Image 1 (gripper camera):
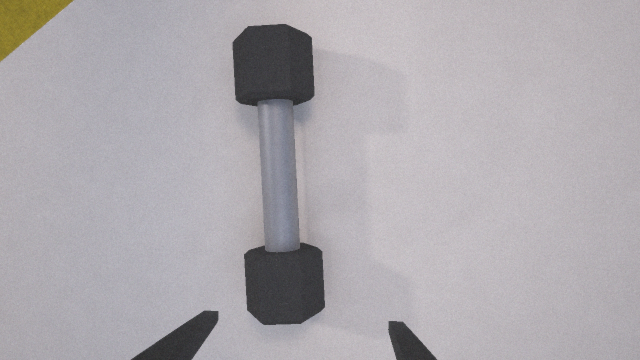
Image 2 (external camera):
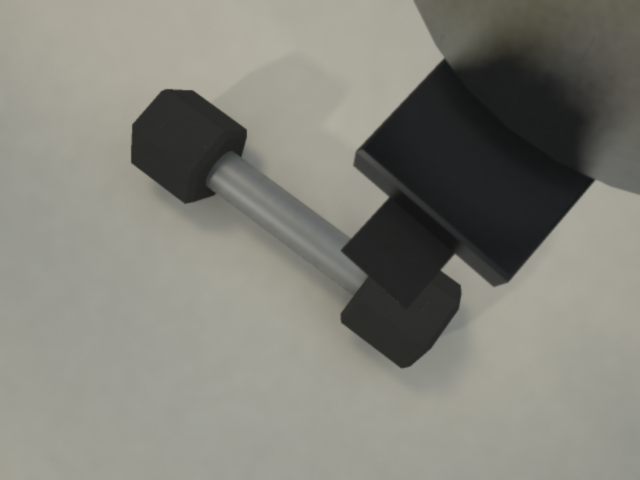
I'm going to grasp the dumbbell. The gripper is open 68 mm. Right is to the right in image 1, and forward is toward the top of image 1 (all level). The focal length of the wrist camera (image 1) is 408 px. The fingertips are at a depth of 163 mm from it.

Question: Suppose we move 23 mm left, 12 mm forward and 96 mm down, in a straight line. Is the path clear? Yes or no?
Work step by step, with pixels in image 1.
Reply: Path of the gripper's tip: [302, 320] to [279, 244]
Height above the table: 140 mm to 44 mm
Nothing is in the way.
Answer: Yes
